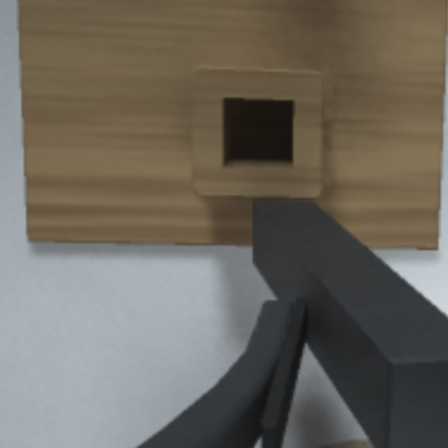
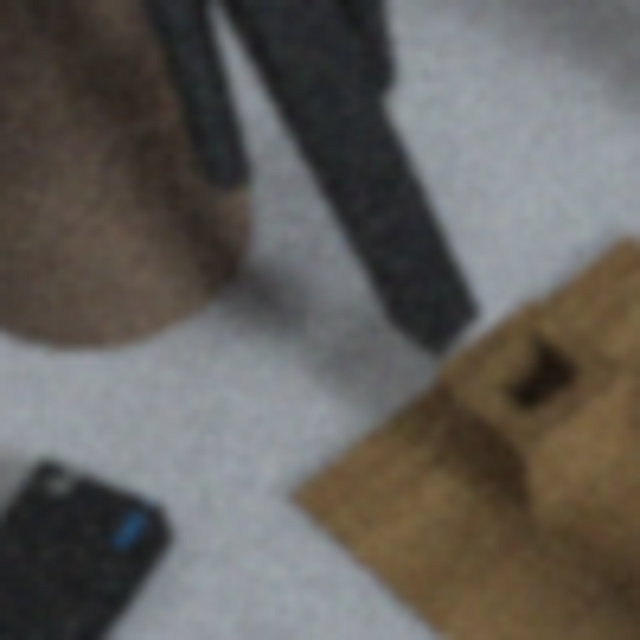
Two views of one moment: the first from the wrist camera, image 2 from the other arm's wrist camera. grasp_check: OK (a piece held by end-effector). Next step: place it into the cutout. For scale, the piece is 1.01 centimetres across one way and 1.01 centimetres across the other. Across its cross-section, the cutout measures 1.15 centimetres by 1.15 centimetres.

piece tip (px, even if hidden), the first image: (282, 231)
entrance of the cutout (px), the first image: (258, 134)
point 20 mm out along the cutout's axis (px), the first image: (251, 142)
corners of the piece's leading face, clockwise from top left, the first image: (255, 204), (309, 204), (308, 257), (254, 258)
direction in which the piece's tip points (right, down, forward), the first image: [-0.33, -0.25, 0.91]
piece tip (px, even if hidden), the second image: (438, 321)
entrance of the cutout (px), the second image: (531, 371)
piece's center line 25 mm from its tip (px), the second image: (387, 221)
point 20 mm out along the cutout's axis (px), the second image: (522, 281)
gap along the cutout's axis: 1.3 mm
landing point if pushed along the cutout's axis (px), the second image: (439, 327)
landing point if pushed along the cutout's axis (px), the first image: (282, 229)

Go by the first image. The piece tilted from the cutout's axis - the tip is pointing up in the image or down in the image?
up

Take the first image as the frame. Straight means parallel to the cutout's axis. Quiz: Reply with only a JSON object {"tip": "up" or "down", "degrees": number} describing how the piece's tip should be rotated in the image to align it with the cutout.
{"tip": "down", "degrees": 3.4}

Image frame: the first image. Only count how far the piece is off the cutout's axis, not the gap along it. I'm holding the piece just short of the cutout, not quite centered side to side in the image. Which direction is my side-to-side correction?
Leftward.

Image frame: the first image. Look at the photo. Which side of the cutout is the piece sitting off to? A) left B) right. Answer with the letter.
B

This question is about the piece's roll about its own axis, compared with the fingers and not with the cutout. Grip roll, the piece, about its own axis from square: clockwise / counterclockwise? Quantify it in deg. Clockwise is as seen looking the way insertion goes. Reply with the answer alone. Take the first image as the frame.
0.6° clockwise

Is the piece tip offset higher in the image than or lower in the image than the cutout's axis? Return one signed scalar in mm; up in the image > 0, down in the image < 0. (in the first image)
-16.0

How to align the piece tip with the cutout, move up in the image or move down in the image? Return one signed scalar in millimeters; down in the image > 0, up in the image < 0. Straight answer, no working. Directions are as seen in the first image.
-16.0

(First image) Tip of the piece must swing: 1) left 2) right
2

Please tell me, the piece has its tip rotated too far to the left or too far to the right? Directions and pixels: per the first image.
Too far to the left.

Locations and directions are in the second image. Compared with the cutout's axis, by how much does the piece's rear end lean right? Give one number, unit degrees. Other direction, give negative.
-10.9

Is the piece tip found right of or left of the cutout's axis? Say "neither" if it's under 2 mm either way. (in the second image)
left

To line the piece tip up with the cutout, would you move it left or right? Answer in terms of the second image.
right
